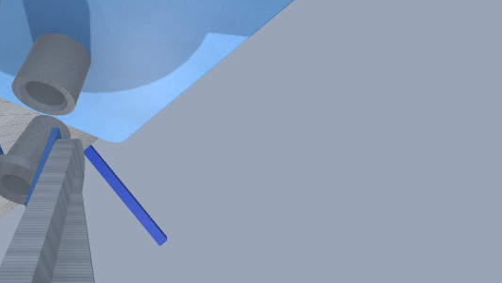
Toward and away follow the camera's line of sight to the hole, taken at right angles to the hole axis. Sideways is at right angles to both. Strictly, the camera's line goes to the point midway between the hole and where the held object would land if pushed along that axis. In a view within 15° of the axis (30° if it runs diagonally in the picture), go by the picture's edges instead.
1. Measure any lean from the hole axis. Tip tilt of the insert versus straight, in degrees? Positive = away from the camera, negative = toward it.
+14°
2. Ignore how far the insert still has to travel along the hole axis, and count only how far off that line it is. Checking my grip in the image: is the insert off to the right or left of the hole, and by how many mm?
Right, 5.1 mm
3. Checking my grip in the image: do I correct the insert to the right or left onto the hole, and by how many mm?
Left, 5.1 mm
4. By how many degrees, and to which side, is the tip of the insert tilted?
8° to the right
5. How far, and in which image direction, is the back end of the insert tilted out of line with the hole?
8° to the left
